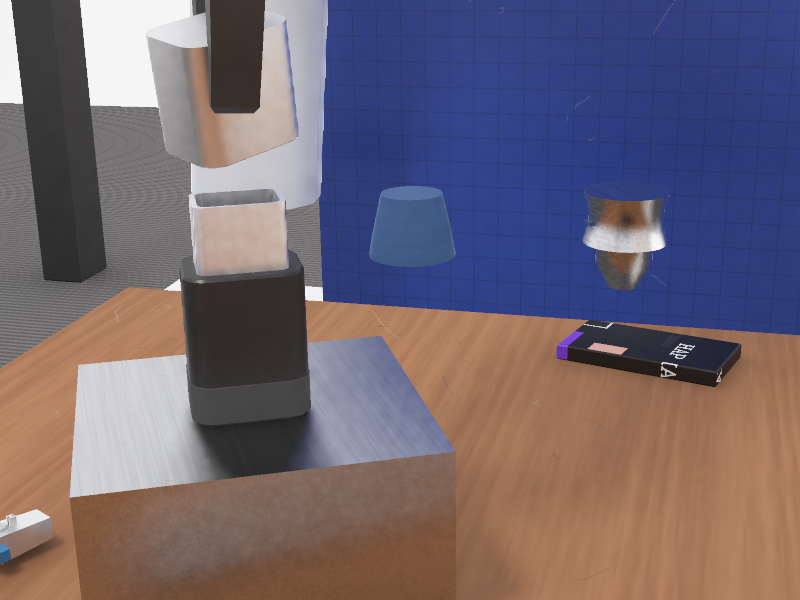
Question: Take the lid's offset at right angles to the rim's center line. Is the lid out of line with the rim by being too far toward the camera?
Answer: No

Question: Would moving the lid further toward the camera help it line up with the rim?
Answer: Yes

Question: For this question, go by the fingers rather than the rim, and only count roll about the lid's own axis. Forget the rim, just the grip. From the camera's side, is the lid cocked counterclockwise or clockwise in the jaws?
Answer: counterclockwise

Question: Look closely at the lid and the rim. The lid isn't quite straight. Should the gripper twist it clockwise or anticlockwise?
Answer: clockwise

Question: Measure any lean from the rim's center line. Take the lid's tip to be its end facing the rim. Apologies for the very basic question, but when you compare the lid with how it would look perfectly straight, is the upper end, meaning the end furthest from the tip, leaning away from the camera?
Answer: No

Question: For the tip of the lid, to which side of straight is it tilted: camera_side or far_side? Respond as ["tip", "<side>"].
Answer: ["tip", "far_side"]

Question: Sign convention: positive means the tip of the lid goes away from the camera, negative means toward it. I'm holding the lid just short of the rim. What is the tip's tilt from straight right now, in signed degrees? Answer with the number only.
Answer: 11

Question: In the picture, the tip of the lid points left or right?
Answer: right

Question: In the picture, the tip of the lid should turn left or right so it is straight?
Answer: left

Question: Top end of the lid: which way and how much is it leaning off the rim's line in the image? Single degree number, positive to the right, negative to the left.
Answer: -4°
